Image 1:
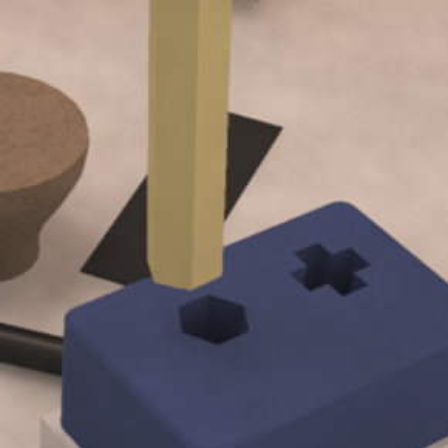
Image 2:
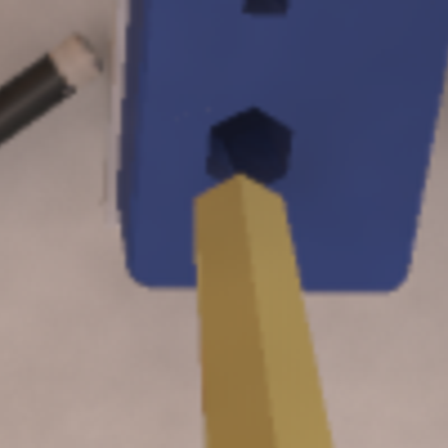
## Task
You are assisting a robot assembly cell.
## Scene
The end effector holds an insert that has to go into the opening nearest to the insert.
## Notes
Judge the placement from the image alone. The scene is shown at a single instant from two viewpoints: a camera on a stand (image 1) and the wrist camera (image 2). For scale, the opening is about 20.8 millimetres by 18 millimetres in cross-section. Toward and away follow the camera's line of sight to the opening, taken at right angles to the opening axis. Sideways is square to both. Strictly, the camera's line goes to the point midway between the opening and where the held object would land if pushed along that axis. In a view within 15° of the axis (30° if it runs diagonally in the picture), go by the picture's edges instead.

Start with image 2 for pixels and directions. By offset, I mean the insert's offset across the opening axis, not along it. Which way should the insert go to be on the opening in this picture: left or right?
right

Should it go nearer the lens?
Yes

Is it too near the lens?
No

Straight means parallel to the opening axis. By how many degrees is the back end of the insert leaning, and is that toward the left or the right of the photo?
5°, toward the left.

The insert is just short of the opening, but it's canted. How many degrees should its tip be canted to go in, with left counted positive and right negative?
+5°

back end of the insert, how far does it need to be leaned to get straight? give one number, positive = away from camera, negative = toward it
+3°

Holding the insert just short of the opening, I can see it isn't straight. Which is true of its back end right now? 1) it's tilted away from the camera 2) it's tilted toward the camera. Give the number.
2

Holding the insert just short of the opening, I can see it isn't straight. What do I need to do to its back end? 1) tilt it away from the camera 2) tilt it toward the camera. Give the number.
1

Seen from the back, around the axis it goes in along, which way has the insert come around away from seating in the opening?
Counterclockwise
